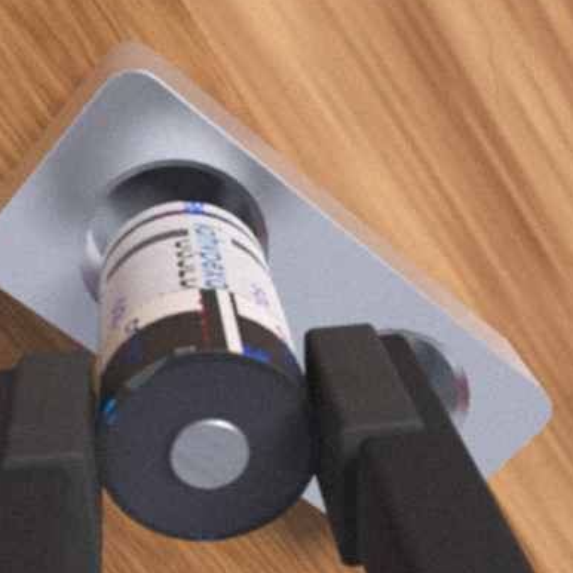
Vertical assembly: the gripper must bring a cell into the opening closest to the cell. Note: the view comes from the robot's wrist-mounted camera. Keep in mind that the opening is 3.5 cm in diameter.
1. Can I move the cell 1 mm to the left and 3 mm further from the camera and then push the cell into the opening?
Not yet. That move goes the wrong way. Shift the cell 1 mm to the left and 3 mm nearer to the camera. Then push it straight in.
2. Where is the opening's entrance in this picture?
[173, 251]
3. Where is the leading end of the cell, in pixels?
[182, 280]
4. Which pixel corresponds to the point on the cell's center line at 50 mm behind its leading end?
[202, 412]
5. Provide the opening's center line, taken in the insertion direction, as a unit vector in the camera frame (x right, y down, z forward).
[-0.05, -0.43, 0.90]
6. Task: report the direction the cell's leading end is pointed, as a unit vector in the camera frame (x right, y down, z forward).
[-0.05, -0.43, 0.90]
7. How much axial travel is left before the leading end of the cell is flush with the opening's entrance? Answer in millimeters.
8 mm
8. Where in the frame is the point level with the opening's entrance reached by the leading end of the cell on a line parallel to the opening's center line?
[180, 264]
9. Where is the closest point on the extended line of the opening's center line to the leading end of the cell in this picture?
[175, 266]
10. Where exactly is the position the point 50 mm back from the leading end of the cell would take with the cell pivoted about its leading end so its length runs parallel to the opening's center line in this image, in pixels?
[202, 412]
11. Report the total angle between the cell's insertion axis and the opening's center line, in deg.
0°
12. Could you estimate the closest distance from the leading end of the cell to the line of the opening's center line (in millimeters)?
3 mm
